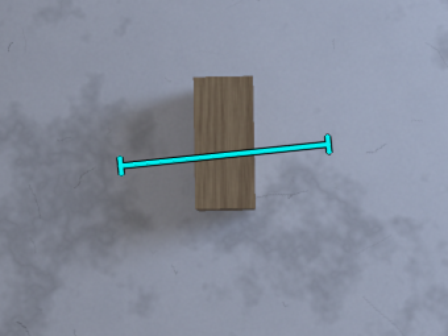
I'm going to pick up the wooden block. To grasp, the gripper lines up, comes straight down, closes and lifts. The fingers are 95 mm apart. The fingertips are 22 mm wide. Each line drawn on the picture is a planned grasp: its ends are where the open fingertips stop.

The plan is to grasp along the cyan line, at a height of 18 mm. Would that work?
Yes.
